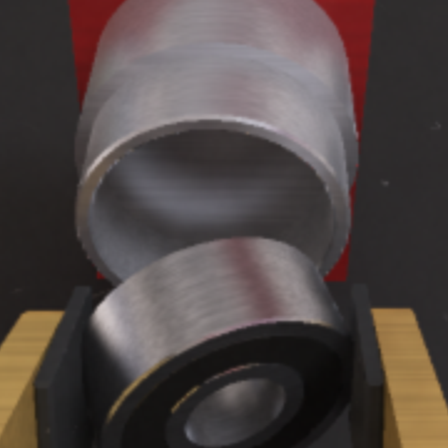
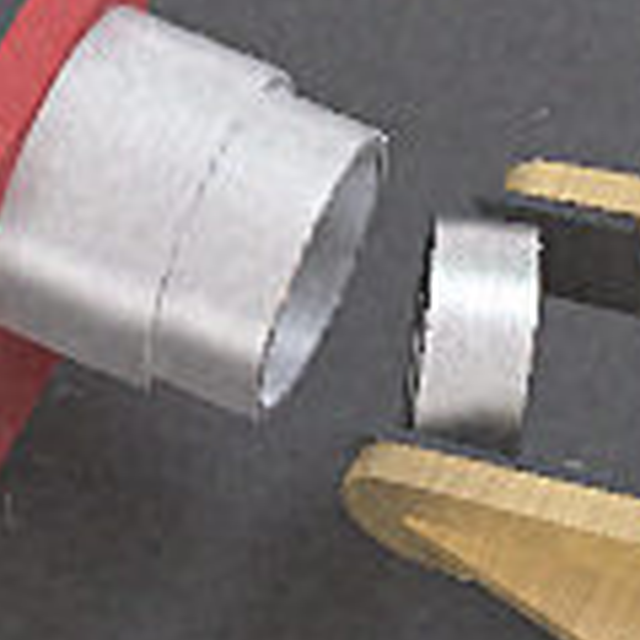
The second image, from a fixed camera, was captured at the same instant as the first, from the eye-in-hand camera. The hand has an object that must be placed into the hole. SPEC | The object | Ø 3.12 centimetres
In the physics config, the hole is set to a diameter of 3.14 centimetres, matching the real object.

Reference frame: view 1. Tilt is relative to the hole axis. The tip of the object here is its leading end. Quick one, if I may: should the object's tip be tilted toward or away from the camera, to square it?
Away
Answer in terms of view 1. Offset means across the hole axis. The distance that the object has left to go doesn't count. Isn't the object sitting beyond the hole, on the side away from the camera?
Yes
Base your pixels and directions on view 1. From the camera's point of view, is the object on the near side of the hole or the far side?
The far side.
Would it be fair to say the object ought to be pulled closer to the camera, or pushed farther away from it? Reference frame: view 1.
pulled
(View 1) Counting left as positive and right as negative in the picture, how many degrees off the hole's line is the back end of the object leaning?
-20°
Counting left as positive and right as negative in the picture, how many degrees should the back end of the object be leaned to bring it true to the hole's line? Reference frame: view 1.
20°
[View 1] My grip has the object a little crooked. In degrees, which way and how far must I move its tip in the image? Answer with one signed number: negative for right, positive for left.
-20°
